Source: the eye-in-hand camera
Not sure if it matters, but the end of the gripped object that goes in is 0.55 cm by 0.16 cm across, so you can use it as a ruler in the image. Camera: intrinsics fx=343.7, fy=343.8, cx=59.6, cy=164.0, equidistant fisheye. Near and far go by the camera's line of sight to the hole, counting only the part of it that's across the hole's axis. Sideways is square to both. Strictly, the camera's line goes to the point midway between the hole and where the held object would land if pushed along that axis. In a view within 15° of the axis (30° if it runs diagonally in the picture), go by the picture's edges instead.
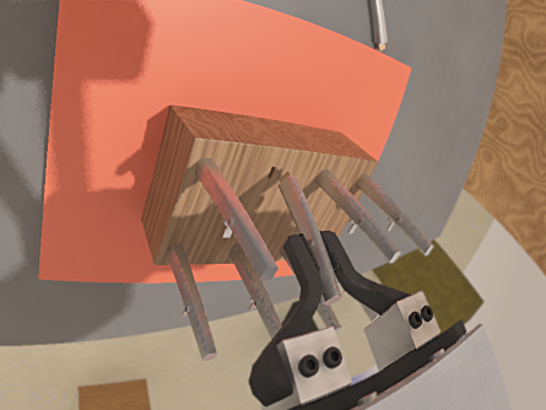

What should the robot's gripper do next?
Tilt the gripped object's tail end 12 degrees up in the image and 4 degrees away from the camera, pivoting on its leading end. Roll it 24 degrees counterclockwise, as seen from its tail end. Move the gripped object 3.1 mm down in the image and 3.7 mm toward the camera. Then slide it straight in.
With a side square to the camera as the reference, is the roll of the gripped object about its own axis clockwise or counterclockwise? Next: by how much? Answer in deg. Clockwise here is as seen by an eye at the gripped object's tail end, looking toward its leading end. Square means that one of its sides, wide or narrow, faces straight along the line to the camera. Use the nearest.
Unclear from this view: probably between 0 degrees and 32 degrees counterclockwise. A closer look or another angle would help.
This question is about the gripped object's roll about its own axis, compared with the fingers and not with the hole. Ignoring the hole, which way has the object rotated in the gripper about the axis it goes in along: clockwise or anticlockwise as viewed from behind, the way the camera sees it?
clockwise
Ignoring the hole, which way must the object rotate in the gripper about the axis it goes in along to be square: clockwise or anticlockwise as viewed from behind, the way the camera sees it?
anticlockwise
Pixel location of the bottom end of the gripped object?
(284, 175)
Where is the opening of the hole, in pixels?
(271, 172)
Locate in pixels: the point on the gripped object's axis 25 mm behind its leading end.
(304, 220)
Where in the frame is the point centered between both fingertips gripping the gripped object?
(308, 235)
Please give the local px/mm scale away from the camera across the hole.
1.7
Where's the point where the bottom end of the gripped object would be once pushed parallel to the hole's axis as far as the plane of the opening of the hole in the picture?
(280, 171)
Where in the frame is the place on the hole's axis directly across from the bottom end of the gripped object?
(275, 176)
